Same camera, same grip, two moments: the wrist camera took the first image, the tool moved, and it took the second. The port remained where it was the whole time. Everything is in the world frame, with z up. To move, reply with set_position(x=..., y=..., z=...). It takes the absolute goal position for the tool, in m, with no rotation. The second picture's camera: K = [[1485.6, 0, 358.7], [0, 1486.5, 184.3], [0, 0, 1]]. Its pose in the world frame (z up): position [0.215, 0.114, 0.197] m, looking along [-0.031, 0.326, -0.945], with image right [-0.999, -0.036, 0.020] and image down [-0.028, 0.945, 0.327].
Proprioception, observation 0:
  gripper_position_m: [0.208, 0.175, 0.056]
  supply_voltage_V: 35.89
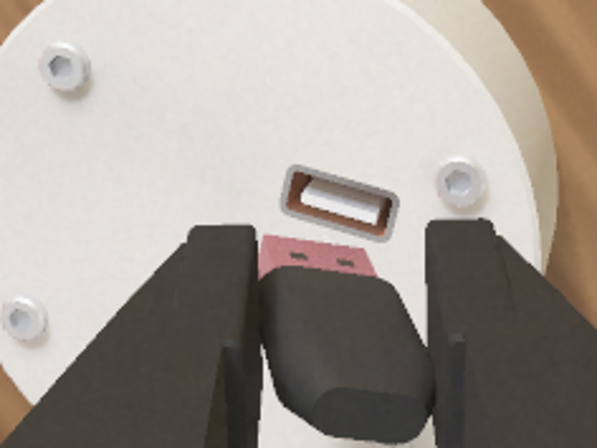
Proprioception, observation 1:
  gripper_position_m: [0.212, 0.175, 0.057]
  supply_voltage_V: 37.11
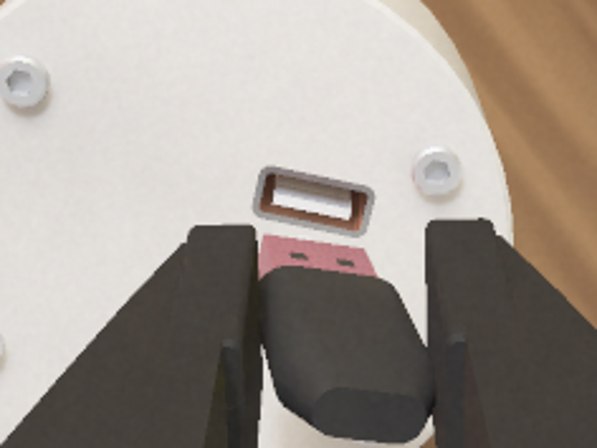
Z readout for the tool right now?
0.057

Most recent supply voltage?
37.11 V
